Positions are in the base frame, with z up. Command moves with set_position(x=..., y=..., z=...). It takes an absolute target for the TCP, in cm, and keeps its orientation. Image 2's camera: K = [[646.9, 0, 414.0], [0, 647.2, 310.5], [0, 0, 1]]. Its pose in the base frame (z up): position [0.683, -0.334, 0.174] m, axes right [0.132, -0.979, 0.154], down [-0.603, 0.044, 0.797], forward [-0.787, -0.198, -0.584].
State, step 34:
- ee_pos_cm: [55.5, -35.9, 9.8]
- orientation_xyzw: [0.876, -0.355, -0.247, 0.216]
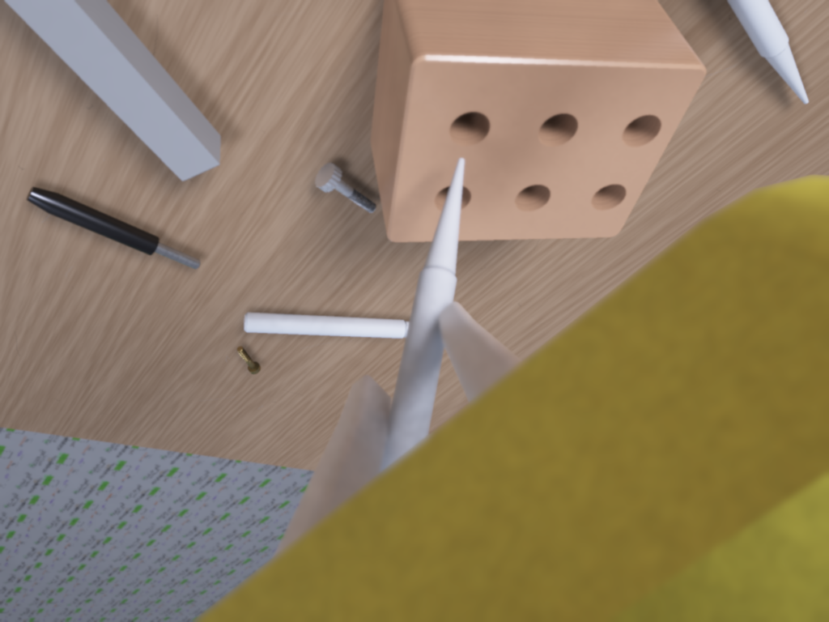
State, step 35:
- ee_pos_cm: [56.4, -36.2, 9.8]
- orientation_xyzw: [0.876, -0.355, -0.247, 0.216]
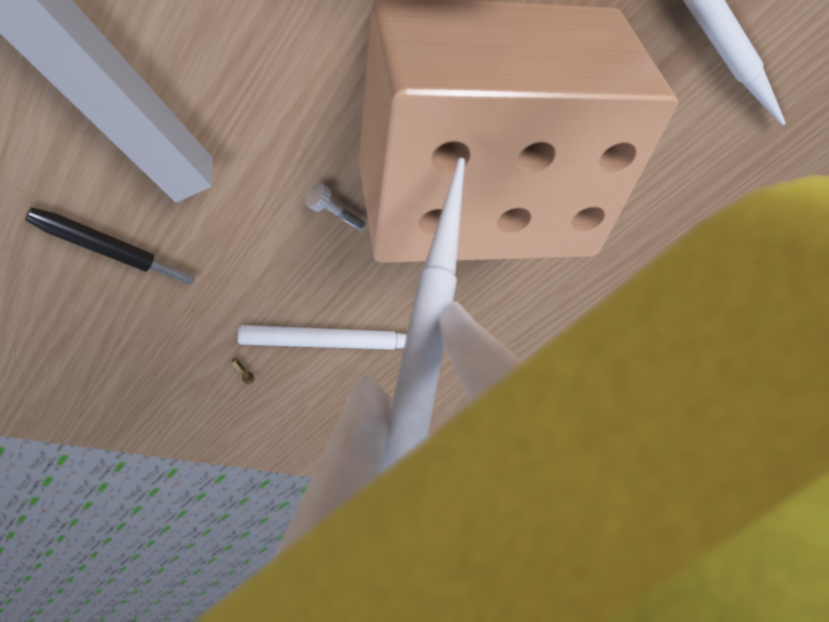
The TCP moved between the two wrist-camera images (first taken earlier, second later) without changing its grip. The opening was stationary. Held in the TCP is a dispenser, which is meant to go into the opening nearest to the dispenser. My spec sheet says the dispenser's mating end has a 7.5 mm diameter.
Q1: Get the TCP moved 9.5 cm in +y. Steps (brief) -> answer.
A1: Now at [56.4, -36.2, 9.8]
Move by [0.0, 9.5, 0.0]
x: 56.4 + 0.0 = 56.4
y: -36.2 + 9.5 = -26.7
z: 9.8 + 0.0 = 9.8
=> set_position(x=56.4, y=-26.7, z=9.8)
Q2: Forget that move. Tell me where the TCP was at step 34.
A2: [55.5, -35.9, 9.8]
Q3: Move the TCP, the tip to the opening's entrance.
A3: set_position(x=55.8, y=-36.2, z=9.0)
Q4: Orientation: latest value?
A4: [0.876, -0.355, -0.247, 0.216]
